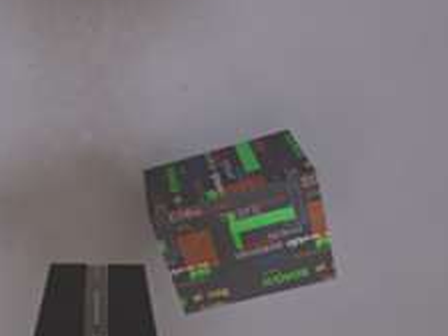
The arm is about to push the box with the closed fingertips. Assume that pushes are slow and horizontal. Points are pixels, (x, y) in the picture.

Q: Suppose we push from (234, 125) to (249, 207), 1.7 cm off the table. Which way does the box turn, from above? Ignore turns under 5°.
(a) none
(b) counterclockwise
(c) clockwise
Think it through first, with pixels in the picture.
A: In the picture, it goes mostly down.
The center of mass is at (236, 222).
The push's line passes right of the center of mass.
Pushing down, right of the center of mass, turns it clockwise.
Answer: c
